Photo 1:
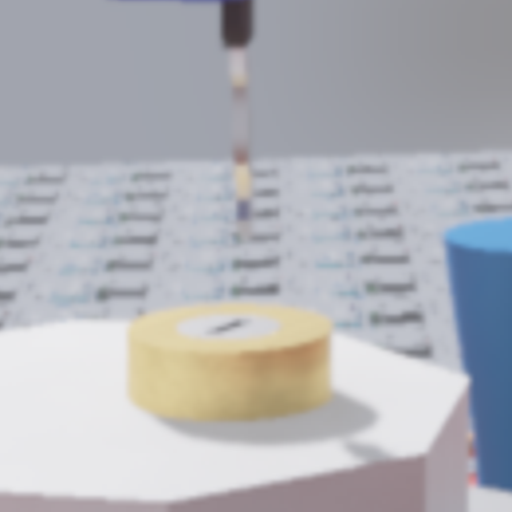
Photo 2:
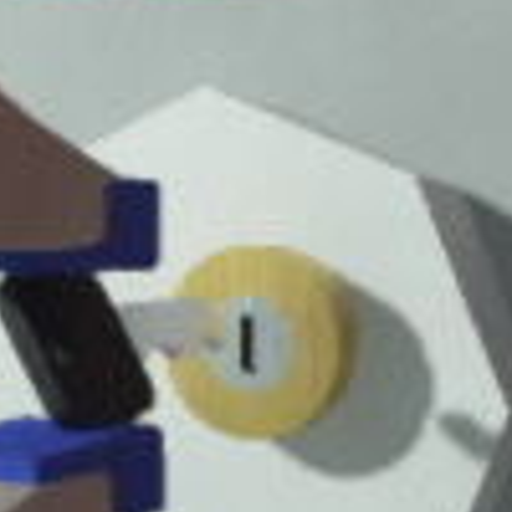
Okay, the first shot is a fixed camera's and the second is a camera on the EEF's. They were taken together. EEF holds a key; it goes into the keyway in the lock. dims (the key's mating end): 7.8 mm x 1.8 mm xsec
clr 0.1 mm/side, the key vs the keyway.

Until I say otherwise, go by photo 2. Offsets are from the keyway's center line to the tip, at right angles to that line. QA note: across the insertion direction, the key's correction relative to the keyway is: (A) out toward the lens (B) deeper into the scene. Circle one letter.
B

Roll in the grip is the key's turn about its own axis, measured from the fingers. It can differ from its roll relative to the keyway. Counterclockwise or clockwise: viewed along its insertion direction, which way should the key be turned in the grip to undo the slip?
It should be turned clockwise in the grip.

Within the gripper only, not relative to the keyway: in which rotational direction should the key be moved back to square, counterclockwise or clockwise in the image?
Clockwise

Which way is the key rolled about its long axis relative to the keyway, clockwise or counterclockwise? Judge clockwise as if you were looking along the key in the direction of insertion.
counterclockwise

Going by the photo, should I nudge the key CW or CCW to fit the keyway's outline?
Nudge it 31° CW.

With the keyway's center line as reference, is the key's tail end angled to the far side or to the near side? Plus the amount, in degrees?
1° to the far side

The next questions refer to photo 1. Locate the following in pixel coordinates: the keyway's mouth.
(228, 327)

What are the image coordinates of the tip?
(246, 236)

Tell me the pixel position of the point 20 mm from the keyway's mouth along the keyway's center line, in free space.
(226, 180)

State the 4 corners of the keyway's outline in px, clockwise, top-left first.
(204, 332), (239, 320), (252, 321), (217, 334)

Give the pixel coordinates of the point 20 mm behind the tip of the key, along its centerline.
(240, 87)

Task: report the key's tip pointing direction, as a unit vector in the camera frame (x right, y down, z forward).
[0.09, 0.96, 0.26]

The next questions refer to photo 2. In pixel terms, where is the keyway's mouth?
(247, 343)

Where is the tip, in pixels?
(216, 324)

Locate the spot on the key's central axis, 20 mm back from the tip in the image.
(144, 335)

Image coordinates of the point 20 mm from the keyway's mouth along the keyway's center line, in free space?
(186, 355)

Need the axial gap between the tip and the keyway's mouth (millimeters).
11.8

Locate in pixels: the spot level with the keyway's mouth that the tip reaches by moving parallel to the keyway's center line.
(251, 319)

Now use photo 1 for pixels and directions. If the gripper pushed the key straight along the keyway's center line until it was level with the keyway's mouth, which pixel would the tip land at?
(247, 322)

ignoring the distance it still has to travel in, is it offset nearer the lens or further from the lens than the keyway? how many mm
further from the lens, 2.5 mm

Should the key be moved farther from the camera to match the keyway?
No
